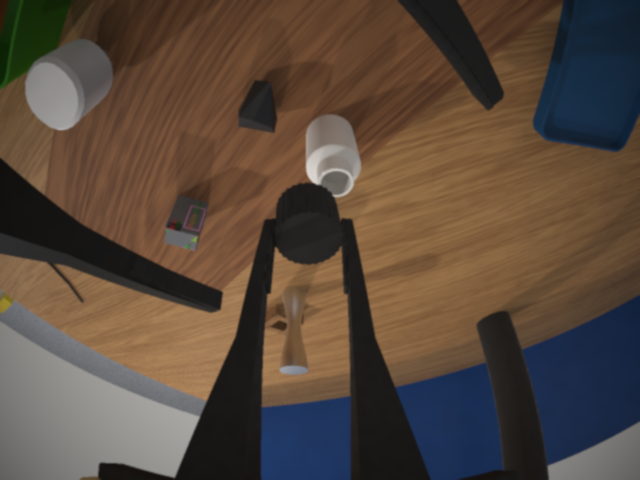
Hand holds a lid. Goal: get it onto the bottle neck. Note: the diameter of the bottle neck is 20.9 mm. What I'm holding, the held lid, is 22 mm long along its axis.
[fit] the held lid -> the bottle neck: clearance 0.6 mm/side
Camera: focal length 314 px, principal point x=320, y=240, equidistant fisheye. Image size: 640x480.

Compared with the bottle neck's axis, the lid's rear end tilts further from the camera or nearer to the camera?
nearer

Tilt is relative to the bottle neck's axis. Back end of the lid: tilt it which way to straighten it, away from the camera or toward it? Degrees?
Away from the camera, 7°

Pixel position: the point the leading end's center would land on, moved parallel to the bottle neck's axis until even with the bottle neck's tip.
x=306, y=165

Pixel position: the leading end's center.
x=306, y=208

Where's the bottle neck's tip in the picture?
x=335, y=183

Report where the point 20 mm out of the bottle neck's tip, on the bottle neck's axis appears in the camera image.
x=338, y=206

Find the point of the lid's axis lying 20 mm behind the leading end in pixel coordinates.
x=309, y=237

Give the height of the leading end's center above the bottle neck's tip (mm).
35.0 mm

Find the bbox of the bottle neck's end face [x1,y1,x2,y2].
[317, 168, 353, 197]

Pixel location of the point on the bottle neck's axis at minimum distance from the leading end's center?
x=341, y=227

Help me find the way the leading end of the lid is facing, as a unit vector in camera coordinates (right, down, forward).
[-0.08, -0.65, 0.76]

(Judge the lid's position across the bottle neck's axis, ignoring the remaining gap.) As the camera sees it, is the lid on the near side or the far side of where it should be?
the near side

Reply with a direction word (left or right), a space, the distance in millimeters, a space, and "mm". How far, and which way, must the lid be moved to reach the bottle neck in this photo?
right 15.3 mm
